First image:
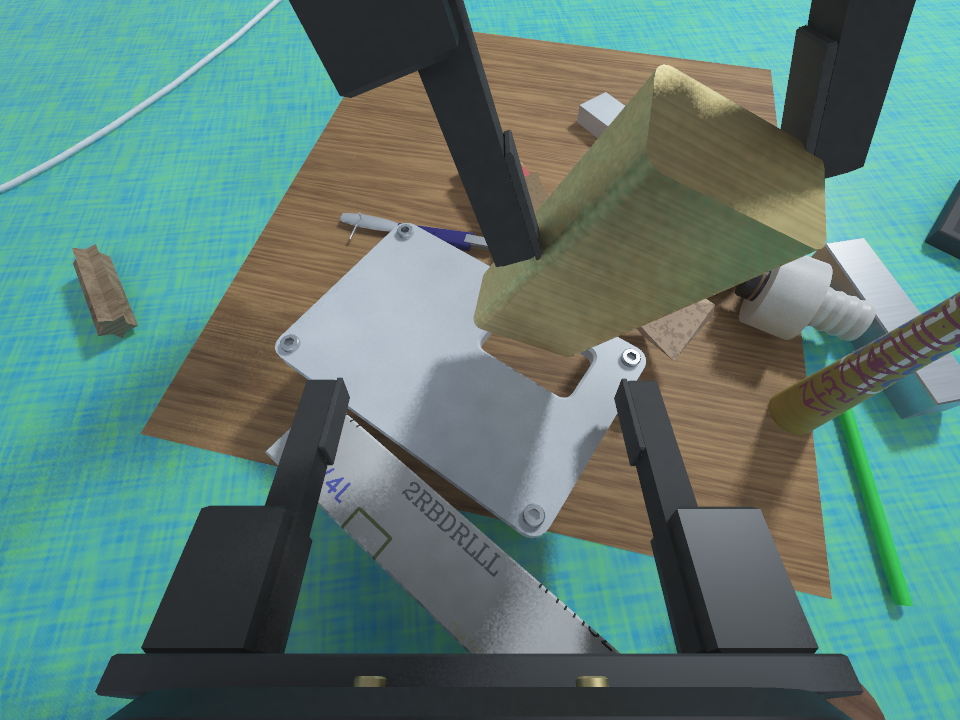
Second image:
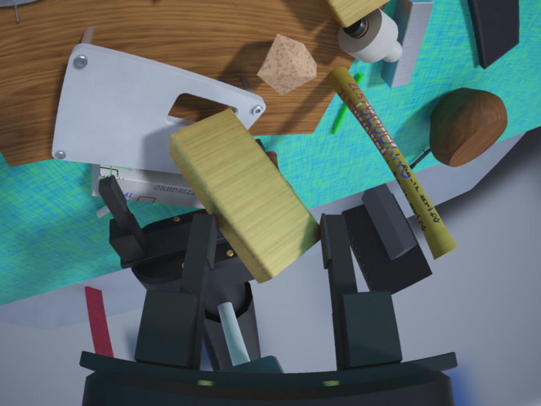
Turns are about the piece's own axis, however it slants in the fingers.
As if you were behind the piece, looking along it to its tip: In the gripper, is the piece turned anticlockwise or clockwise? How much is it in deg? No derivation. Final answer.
23° clockwise
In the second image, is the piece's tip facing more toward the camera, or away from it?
Away
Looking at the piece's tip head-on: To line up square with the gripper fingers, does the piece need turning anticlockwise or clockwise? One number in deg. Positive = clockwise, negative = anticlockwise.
23
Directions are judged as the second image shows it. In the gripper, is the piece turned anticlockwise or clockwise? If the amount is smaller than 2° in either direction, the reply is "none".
Clockwise
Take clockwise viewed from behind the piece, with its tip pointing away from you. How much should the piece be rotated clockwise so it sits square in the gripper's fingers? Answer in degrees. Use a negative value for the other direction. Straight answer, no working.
-23
